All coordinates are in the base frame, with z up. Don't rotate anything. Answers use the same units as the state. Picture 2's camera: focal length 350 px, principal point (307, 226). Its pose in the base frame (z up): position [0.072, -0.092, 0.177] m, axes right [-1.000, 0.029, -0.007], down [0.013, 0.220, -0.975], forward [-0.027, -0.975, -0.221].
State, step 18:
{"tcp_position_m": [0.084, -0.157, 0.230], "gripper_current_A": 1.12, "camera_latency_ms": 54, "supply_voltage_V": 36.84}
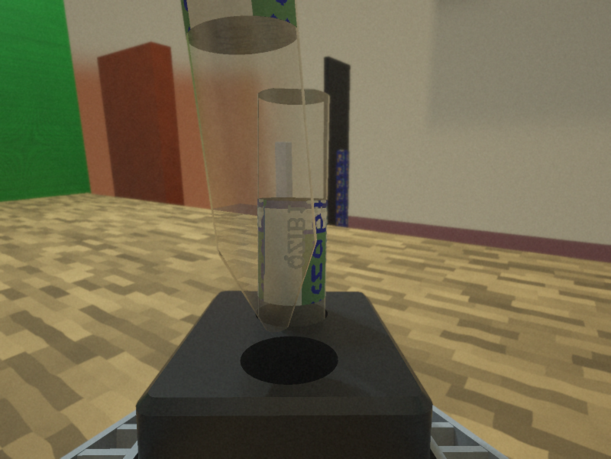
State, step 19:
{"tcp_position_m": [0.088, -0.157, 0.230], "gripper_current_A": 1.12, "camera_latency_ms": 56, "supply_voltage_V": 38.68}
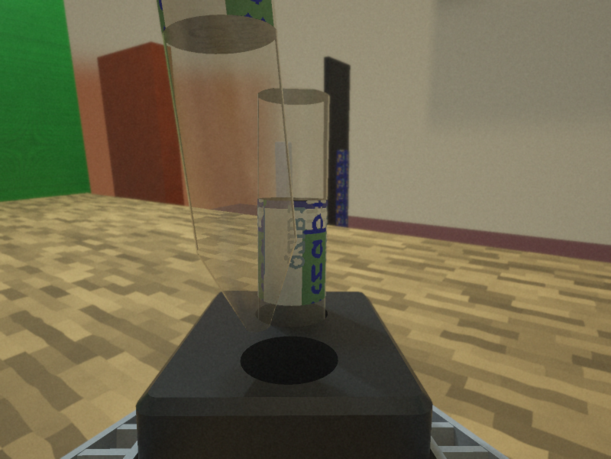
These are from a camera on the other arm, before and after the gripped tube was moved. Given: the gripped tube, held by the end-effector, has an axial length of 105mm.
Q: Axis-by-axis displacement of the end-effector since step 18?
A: [0.004, 0.000, 0.000]
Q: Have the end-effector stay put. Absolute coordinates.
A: [0.088, -0.157, 0.230]
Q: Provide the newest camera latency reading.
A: 56 ms
